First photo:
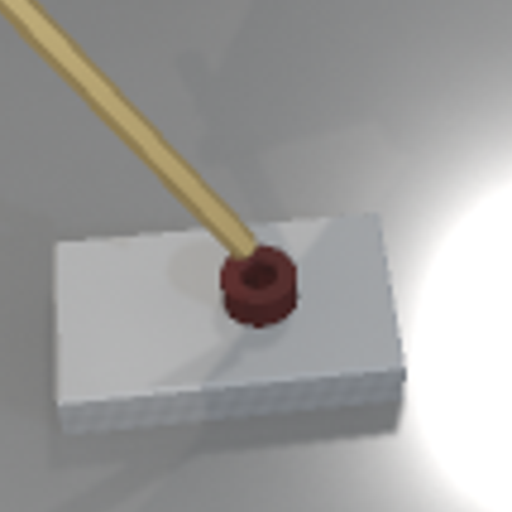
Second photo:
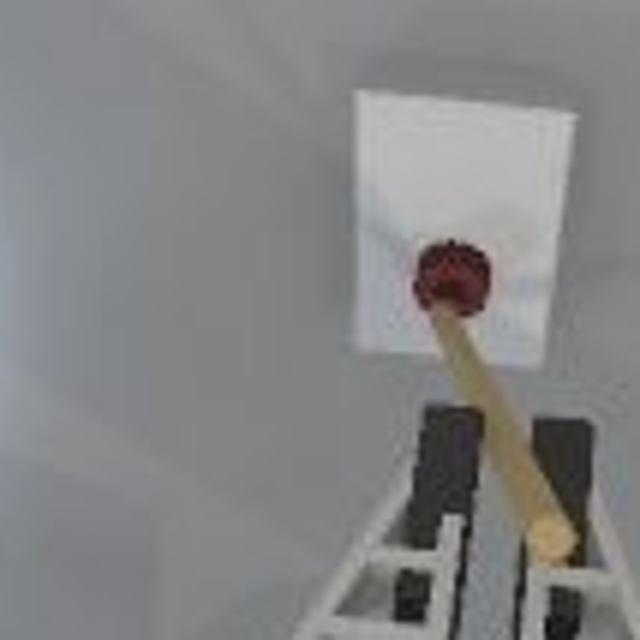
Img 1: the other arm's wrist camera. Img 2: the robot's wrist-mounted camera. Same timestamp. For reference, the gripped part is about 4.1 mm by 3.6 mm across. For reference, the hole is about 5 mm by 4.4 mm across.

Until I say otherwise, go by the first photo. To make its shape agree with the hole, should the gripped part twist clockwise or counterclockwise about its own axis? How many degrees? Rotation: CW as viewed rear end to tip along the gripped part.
Unclear from this view: somewhere between 17° clockwise and 29° counterclockwise. A closer look or another angle would help.

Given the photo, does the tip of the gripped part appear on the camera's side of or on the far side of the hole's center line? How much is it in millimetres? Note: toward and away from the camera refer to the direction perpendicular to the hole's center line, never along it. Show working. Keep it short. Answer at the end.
The first photo: tip at [247, 248], hole at [258, 273]
The second photo: tip at [442, 315], hole at [450, 293]
Let g be the gap along the axis, d the offset away from the first photo's camera, and s the offset to the right in the first photo
s ≈ -1.2 mm
In the first photo it looks 3.3 mm out along the axis: 0.65 g + 0.76 d = 3.3
In the second photo it looks -0.6 mm across the axis (right is positive): 1.0 d + 0.05 s = -0.6
Solving: g = 5.7 mm, d = -0.5 mm
=> Camera's side, 0.5 mm

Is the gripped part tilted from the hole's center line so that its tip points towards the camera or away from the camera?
Towards

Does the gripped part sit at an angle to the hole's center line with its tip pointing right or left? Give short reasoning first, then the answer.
Tip at [247, 248]
30 mm back along its center line: [98, 91]
If it were straight, that would be at [231, 77]
The difference has a component of 136.5 px left
At about 8.52 px/mm, that's 136.5 / 8.52 = 16.0 mm
Its rear end leans asin(16.0 / 30) = 32° that way, so its tip points right
=> Right
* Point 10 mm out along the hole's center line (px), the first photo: [253, 223]
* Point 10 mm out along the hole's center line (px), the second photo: [442, 344]
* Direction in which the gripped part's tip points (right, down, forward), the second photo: [-0.08, -0.31, 0.95]
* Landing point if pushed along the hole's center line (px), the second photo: [447, 286]
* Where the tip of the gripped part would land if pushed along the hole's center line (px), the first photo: [249, 277]

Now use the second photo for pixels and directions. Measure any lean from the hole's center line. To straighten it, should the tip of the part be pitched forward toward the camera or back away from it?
The tip should be pitched forward toward the camera.

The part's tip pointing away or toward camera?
away
